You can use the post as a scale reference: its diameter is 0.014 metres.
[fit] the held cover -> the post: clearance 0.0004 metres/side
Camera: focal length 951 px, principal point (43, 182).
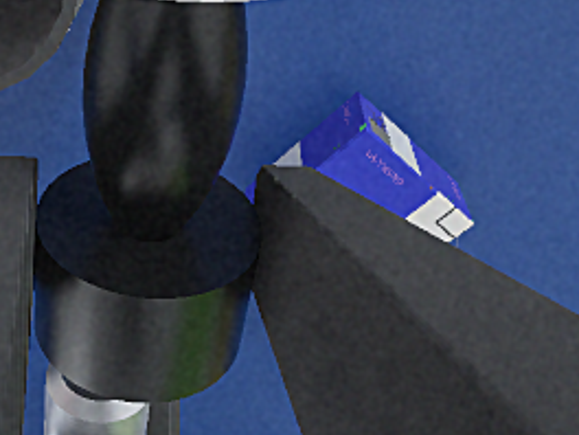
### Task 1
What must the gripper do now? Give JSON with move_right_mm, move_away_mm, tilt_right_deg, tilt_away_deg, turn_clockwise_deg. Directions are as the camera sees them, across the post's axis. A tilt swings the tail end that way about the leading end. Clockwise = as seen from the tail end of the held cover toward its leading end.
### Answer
{"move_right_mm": -4.1, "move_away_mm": -0.6, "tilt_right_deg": 0, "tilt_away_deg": -1, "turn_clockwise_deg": 0}
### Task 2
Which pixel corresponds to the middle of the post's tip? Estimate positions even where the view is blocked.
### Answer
(99, 369)
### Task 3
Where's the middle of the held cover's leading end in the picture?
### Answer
(136, 323)
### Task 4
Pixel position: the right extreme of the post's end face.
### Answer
(138, 374)
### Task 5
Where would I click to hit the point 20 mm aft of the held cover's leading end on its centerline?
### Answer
(150, 197)
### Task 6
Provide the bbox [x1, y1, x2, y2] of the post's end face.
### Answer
[60, 340, 138, 400]
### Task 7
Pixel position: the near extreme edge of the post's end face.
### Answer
(96, 400)
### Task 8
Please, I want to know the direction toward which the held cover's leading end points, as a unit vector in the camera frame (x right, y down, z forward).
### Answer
[-0.02, 0.79, 0.61]
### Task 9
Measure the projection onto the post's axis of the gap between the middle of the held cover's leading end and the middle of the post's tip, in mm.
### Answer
8.7
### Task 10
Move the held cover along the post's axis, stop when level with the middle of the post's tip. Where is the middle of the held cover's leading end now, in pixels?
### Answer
(131, 369)
